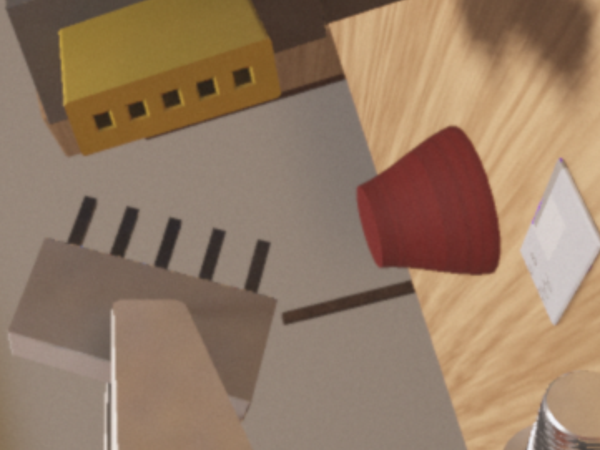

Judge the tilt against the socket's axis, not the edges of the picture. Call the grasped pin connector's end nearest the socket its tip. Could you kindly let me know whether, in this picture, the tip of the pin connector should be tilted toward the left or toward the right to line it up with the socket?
The tip should be tilted toward the left.
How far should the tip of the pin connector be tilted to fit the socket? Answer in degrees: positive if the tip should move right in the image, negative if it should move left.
-26°
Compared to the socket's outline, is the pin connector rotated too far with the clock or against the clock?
with
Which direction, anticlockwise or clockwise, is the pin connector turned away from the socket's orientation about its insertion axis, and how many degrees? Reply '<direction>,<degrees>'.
clockwise,20
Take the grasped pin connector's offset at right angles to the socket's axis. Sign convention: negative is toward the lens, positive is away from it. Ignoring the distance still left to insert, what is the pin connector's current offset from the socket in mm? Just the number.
-3.3
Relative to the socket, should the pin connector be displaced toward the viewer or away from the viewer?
Away from the viewer
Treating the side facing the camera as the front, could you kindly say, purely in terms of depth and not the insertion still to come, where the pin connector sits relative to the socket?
In front of it
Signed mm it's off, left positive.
5.0 mm
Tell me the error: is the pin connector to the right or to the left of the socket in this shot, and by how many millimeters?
To the left, 5.0 millimeters
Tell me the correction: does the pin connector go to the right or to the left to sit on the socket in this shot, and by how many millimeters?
To the right, 5.0 millimeters
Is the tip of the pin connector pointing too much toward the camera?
Yes
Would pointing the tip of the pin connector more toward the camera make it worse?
Yes
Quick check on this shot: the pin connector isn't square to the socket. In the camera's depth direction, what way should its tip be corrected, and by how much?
Away from the camera, 17°
